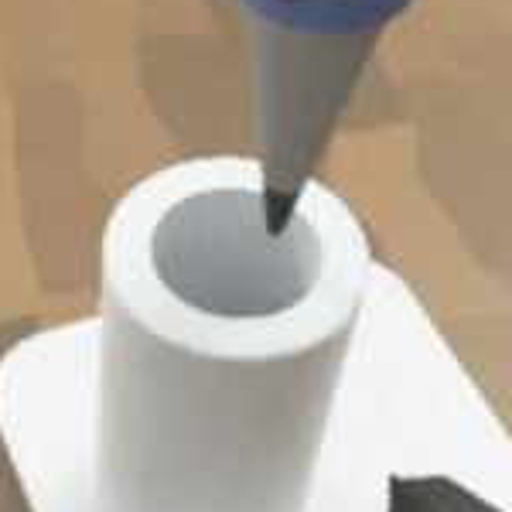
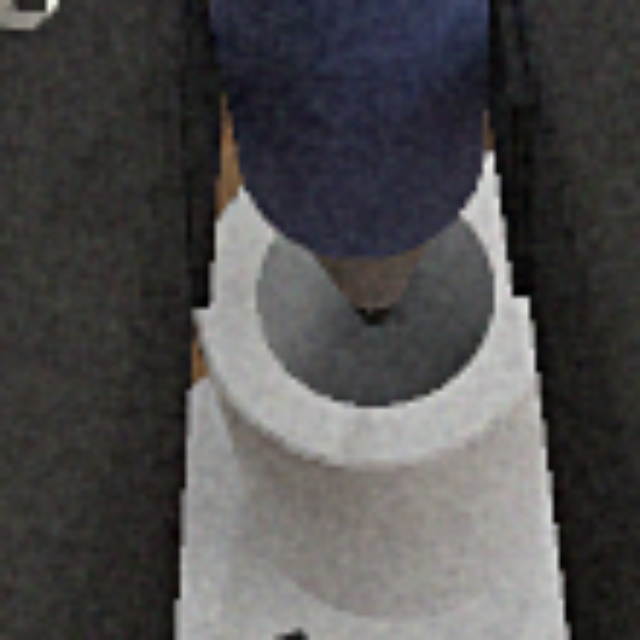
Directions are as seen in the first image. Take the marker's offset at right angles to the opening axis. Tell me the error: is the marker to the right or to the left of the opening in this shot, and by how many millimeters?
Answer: To the right, 3.0 millimeters

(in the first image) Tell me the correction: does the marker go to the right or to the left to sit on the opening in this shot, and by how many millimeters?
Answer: To the left, 3.0 millimeters
